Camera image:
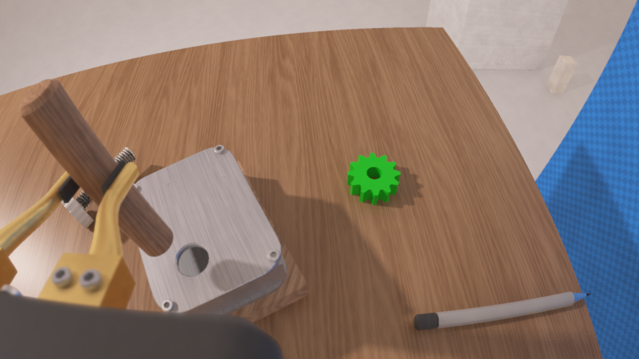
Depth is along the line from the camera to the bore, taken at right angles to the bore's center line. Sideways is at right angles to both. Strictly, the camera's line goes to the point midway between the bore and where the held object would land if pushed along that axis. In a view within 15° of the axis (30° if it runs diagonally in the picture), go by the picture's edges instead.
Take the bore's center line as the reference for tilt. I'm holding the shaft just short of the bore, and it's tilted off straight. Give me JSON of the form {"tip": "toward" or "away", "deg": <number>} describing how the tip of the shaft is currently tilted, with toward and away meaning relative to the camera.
{"tip": "toward", "deg": 6.7}
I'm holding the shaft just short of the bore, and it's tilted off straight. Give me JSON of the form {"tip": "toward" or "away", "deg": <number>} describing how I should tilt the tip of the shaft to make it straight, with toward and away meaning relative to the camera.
{"tip": "away", "deg": 6.7}
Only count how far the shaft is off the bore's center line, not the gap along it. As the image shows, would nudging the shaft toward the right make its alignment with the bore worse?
No
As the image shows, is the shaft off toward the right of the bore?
No
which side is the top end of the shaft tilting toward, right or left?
left
